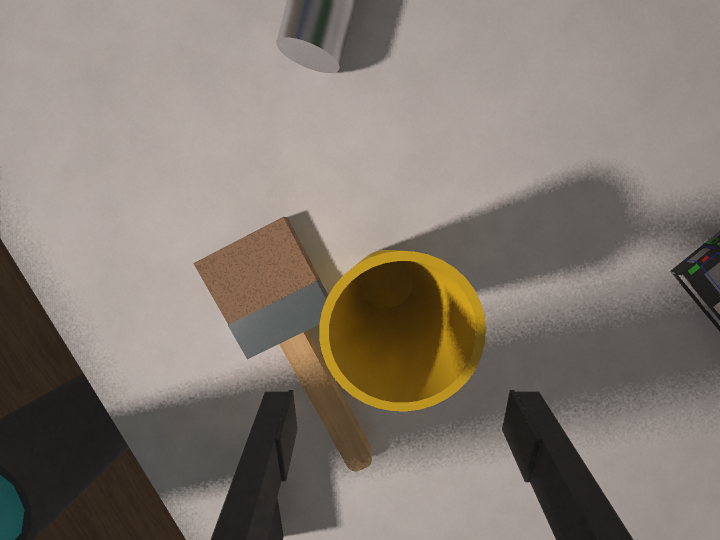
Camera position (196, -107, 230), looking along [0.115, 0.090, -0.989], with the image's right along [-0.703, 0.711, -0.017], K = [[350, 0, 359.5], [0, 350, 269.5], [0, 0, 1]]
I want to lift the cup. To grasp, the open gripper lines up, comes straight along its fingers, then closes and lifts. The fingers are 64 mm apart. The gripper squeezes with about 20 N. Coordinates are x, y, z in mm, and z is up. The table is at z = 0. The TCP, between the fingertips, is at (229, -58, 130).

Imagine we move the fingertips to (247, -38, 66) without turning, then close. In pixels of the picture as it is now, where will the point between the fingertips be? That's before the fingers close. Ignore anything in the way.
(391, 390)

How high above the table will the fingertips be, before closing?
66 mm

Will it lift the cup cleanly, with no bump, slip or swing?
No
